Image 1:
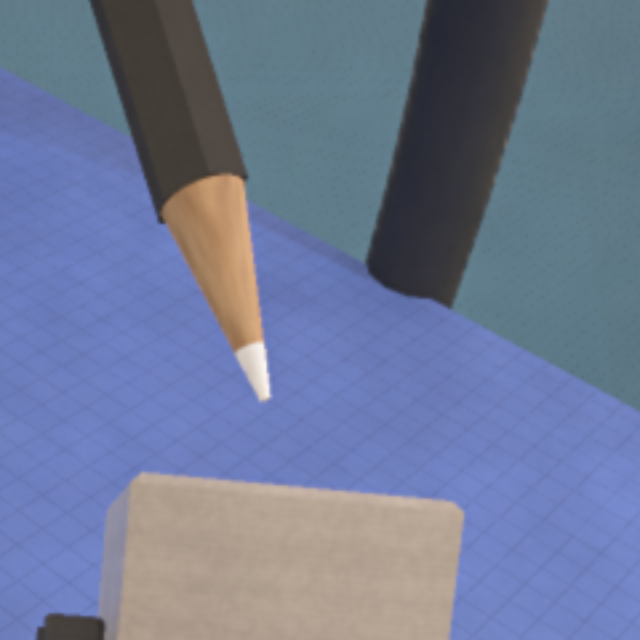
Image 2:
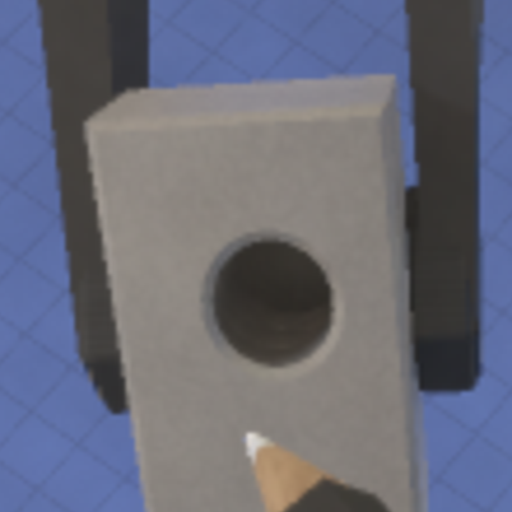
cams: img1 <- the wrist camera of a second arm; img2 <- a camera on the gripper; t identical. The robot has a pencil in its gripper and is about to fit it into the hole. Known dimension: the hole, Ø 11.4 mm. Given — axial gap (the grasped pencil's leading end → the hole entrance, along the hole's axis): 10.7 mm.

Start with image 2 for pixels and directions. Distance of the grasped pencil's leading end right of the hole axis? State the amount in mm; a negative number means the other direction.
-1.8
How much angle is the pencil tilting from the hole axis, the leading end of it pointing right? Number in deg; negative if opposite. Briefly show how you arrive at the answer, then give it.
Leading end at [250, 437]
10 mm back along its center line: [285, 480]
If it were straight, that would be at [240, 466]
The difference has a component of 42.7 px right
At about 11.46 px/mm, that's 42.7 / 11.46 = 3.7 mm
Its tail end leans asin(3.7 / 10) = 22° that way, so its leading end points left
Final answer: -22
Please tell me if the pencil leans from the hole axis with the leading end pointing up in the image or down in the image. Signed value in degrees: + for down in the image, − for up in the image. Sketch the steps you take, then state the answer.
Leading end at [250, 437]
10 mm back along its center line: [285, 480]
If it were straight, that would be at [240, 466]
The difference has a component of 16.7 px down in the image
At about 11.53 px/mm, that's 16.7 / 11.53 = 1.4 mm
Its tail end leans asin(1.4 / 10) = 8° that way, so its leading end points up in the image
Final answer: -8
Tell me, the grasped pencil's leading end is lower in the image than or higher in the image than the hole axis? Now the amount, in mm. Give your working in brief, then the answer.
Leading end at [250, 437], hole at [272, 306]
Gap along the axis ≈ 10.7 mm
Pushed straight in, it lands at [260, 408]
Its miss has a component of 102.1 px down in the image
Scale that way ≈ 10.95 px/mm
Offset = 102.1 / 10.95 = 9.3 mm
Final answer: 9.3 mm lower
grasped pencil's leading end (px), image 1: [265, 399]
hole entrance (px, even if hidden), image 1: [248, 498]
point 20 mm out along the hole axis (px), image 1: [270, 280]
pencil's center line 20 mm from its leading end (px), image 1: [207, 215]
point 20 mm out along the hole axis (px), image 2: [253, 353]
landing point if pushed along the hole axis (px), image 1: [254, 505]
